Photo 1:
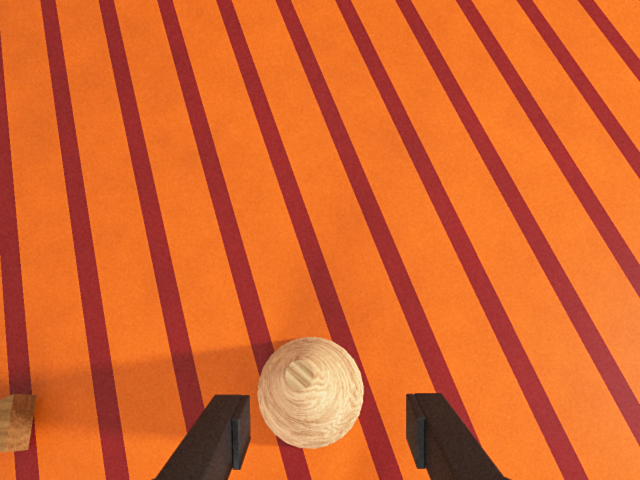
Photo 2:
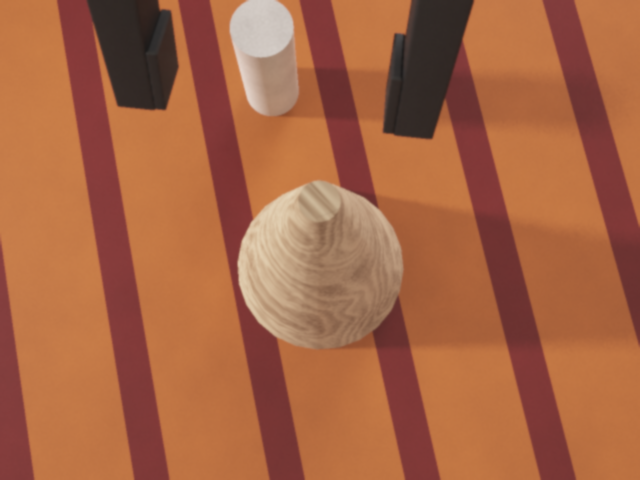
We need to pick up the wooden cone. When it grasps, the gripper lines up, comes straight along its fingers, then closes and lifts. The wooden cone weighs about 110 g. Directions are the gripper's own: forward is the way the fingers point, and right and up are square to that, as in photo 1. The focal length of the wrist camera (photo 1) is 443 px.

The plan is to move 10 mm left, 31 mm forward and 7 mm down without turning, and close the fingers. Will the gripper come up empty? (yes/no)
yes

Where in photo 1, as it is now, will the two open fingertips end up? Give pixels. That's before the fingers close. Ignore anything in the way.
(238, 398) and (365, 398)

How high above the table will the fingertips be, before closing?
122 mm
